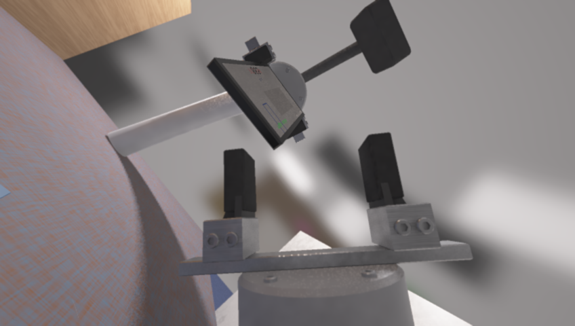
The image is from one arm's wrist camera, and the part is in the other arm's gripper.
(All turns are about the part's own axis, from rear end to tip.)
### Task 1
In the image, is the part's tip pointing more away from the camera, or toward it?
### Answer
Toward
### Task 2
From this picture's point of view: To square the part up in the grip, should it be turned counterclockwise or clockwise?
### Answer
Clockwise
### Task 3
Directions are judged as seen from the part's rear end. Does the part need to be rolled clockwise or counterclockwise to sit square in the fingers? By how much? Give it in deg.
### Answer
Counterclockwise, 12 deg
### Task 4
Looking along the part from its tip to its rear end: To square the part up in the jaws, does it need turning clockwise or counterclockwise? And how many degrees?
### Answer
Clockwise, 12 deg
